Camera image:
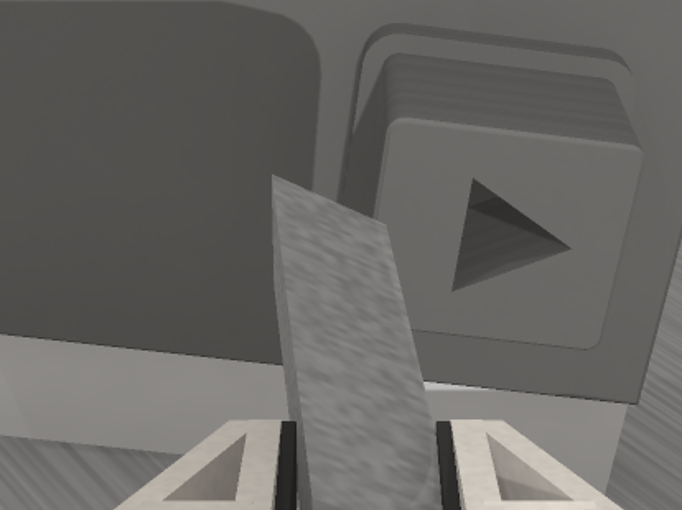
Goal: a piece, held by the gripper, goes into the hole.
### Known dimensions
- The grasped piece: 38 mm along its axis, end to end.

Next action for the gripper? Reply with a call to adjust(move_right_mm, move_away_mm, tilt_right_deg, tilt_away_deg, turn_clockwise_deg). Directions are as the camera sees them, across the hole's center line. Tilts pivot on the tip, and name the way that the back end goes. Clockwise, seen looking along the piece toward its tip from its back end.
adjust(16.3, 9.0, -6, -7, 7)
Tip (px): (310, 228)
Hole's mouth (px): (498, 240)
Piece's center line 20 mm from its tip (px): (334, 379)
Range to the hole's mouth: 13.9 cm
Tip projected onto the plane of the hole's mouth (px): (313, 166)
